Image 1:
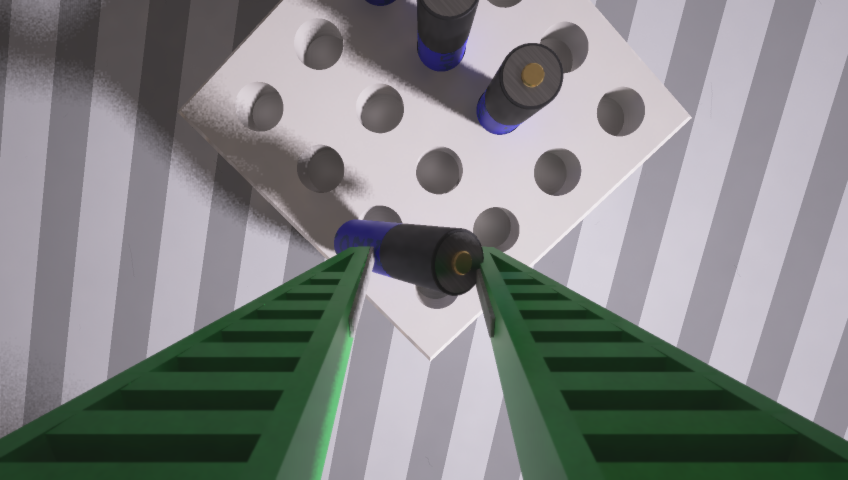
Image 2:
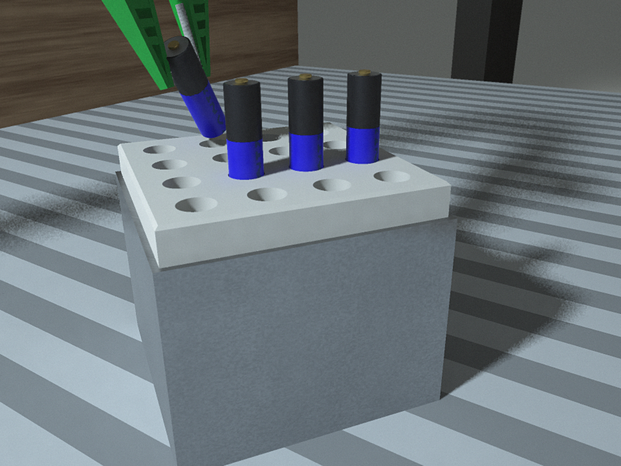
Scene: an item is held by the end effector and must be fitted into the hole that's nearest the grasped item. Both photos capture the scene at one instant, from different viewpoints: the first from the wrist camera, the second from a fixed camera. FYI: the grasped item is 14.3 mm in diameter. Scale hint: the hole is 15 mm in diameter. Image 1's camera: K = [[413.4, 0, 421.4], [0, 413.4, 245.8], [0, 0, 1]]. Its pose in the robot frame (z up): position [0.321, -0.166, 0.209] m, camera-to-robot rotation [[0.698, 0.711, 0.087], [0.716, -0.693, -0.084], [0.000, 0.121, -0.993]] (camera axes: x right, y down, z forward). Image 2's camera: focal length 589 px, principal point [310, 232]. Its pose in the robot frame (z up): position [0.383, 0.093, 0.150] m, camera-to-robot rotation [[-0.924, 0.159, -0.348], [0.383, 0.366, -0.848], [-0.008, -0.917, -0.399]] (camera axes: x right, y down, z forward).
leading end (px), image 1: [355, 242]
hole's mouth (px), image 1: [379, 228]
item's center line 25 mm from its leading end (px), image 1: [397, 250]
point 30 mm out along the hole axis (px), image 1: [367, 238]
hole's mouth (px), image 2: [214, 143]
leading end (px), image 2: [214, 127]
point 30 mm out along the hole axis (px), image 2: [210, 80]
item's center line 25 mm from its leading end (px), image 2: [195, 90]
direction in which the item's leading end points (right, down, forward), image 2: [0.21, 0.54, 0.82]
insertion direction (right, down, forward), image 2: [0.01, 0.92, 0.40]
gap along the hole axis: 6 mm
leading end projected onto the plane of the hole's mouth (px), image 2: [215, 139]
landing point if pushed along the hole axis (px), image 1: [358, 240]
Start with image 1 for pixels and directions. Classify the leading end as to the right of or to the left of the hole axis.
left
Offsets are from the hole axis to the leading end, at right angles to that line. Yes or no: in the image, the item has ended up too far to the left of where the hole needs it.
Yes
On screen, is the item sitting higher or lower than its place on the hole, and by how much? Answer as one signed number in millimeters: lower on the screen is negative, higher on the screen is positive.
-4 mm
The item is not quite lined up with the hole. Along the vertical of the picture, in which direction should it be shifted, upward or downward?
Upward
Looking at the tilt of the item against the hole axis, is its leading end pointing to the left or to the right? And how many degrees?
34.6 deg left
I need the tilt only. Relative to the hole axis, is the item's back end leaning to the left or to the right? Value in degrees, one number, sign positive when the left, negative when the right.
-34.6
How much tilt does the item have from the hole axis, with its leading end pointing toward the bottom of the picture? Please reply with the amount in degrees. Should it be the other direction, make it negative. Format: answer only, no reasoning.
+0.6
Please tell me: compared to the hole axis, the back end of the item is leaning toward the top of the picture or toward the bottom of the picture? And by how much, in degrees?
0.6 deg up
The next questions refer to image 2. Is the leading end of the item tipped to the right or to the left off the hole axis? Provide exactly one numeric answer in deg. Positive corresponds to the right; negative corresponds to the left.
+16.6
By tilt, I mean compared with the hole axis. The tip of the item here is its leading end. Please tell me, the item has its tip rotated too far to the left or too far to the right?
Too far to the right.
